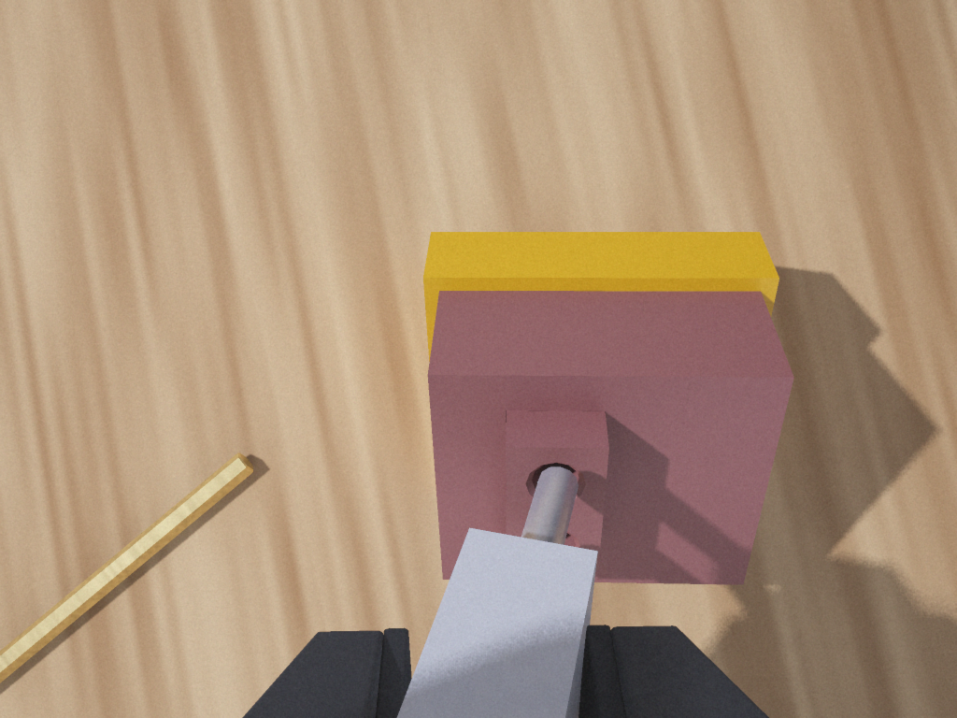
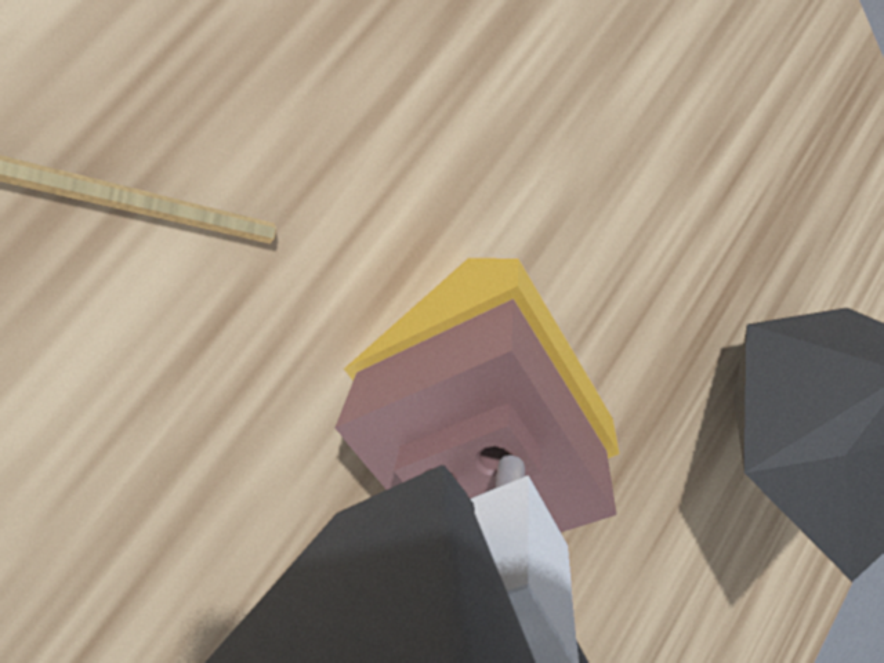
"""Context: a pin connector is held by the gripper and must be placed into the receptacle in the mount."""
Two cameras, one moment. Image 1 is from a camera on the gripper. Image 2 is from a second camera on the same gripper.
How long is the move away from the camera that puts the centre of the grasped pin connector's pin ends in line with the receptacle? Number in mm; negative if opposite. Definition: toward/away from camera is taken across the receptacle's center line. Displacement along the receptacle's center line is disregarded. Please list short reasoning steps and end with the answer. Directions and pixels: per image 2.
Image 2: tip at (480, 480), receptacle at (466, 471)
Image 1: tip at (555, 520), receptacle at (554, 517)
Let g be the gap along the axis, d the offset away from image 2's camera, and s the offset to the right in image 2
s ≈ 2.8 mm
In image 2 it looks 1.1 mm out along the axis: 0.69 g + 0.72 d - 0.01 s = 1.1
In image 1 it looks 0.1 mm across the axis (right is positive): 0.8 d + 0.61 s = 0.1
Solving: g = 3.7 mm, d = -2.0 mm
Answer: 2.0
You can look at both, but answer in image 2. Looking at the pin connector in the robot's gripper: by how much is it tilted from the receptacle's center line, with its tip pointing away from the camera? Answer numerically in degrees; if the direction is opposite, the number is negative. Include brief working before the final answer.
If it were straight, the pin connector would be seen about 44° from end-on
It's seen about 31° from end-on
Its tail end leans 44 - 31 = 13° closer to the camera, so its tip points farther from the camera
Answer: 13
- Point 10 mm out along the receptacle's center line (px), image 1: (556, 579)
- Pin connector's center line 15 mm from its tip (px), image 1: (531, 611)
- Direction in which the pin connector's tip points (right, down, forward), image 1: [0.24, -0.51, 0.83]
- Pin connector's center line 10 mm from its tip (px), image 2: (476, 512)
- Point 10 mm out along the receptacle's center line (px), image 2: (461, 513)
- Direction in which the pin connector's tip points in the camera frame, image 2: [0.13, -0.31, 0.94]
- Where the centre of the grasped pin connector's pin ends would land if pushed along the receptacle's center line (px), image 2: (482, 465)
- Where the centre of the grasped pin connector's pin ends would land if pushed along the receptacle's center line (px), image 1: (554, 498)
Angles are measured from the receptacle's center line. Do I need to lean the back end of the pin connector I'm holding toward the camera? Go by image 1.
No.
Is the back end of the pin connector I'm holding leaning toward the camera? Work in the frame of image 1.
Yes.
